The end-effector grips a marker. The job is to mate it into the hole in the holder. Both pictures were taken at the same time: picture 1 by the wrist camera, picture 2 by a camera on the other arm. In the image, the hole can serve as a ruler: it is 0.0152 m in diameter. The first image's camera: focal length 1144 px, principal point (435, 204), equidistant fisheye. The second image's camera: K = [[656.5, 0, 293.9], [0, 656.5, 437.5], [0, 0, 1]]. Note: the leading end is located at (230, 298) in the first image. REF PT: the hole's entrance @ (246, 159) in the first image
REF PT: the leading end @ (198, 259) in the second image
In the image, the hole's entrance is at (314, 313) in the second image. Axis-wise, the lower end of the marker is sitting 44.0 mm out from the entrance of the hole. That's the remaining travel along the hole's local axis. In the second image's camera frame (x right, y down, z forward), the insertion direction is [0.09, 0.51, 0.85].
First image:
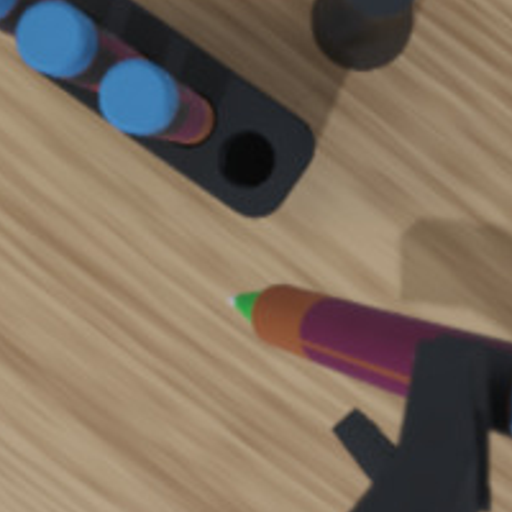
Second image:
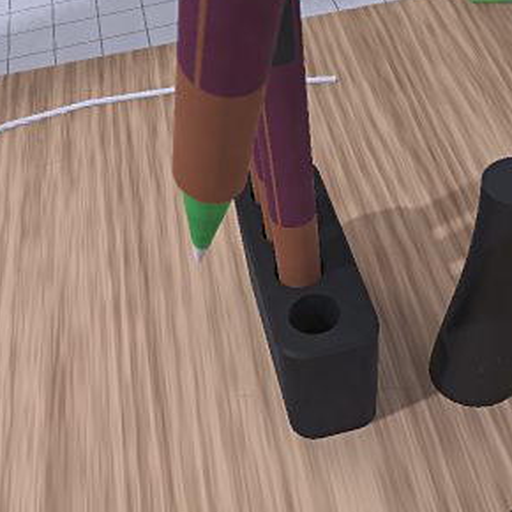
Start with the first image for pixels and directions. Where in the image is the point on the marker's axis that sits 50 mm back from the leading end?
(323, 329)

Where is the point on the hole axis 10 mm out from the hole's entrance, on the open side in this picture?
(244, 159)

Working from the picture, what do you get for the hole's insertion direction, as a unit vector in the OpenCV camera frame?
[-0.12, -0.04, 0.99]

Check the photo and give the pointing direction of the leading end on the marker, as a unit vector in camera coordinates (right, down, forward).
[-0.50, -0.04, 0.86]

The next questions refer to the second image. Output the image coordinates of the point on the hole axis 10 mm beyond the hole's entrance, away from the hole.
(312, 289)

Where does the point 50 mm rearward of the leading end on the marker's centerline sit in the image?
(221, 79)

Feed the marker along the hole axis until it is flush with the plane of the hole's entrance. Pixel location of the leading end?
(233, 380)

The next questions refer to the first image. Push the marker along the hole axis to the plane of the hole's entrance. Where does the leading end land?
(239, 278)

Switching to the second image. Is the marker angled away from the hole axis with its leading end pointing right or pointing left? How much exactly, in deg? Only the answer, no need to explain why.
Left, 14°

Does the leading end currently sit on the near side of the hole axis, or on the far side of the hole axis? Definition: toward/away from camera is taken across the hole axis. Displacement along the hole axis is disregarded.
Near side

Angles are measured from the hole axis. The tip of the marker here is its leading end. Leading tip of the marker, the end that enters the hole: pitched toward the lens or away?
Away

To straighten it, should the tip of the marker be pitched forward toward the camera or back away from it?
The tip should be pitched forward toward the camera.

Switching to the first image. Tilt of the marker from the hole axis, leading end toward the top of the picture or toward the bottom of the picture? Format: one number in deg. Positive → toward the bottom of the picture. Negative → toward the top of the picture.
-1

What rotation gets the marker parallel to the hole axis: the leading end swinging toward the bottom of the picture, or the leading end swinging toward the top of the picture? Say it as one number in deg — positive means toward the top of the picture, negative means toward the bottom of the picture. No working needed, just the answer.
-1

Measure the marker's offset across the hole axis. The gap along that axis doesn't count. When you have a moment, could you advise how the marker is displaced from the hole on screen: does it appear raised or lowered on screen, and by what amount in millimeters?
Lowered, 31.2 mm
